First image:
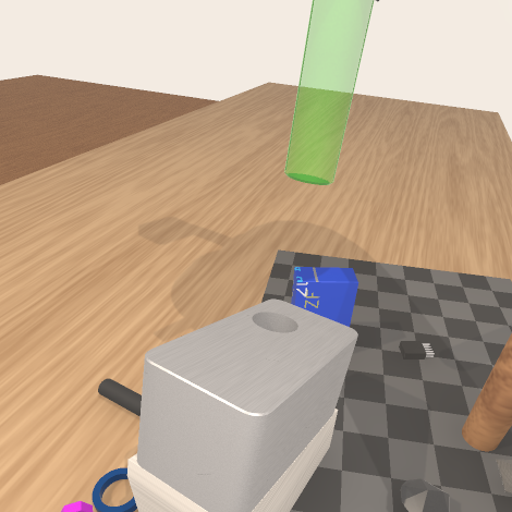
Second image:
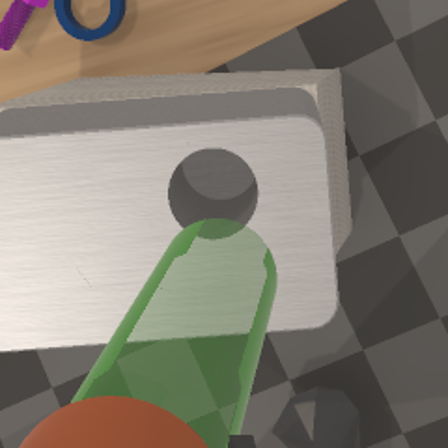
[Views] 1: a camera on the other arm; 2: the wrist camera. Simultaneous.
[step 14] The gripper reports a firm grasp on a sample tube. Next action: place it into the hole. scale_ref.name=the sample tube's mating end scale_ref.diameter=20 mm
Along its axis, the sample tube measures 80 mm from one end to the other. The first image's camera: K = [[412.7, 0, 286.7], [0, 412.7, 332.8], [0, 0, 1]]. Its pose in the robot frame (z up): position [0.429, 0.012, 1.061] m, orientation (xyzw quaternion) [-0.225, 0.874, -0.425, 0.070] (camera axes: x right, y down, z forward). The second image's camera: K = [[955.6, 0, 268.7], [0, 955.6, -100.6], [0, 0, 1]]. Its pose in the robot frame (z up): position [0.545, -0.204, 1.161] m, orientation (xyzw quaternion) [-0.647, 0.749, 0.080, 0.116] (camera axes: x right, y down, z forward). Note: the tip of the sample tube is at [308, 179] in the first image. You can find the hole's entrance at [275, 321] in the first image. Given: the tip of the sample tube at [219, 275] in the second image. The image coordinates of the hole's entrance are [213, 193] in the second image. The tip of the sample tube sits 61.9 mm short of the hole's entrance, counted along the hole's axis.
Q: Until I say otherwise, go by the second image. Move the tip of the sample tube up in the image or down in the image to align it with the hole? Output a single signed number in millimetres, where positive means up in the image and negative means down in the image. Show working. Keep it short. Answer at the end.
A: Tip at [219, 275], hole at [213, 193]
Gap along the axis ≈ 61.9 mm
Pushed straight in, it lands at [233, 186]
Its miss has a component of 7.5 px up in the image
Scale that way ≈ 4.31 px/mm
Offset = 7.5 / 4.31 = 1.7 mm
So: -1.7
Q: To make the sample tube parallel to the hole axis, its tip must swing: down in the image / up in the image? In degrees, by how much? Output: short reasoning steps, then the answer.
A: Tip at [219, 275]
50 mm back along its center line: [153, 429]
If it were straight, that would be at [197, 418]
The difference has a component of 12.2 px down in the image
At about 8.67 px/mm, that's 12.2 / 8.67 = 1.4 mm
Its rear end leans asin(1.4 / 50) = 2° that way, so its tip points up in the image
So: down, 2°
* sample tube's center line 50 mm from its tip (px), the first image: [338, 26]
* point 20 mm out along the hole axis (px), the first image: [284, 280]
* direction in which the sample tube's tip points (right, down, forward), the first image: [-0.17, 0.84, 0.51]
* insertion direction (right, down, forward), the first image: [-0.21, 0.89, 0.41]
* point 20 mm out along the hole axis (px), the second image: [207, 217]
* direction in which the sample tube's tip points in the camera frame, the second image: [0.11, 0.02, 0.99]
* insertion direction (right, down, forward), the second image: [0.00, 0.05, 1.00]
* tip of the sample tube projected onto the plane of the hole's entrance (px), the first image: [278, 318]
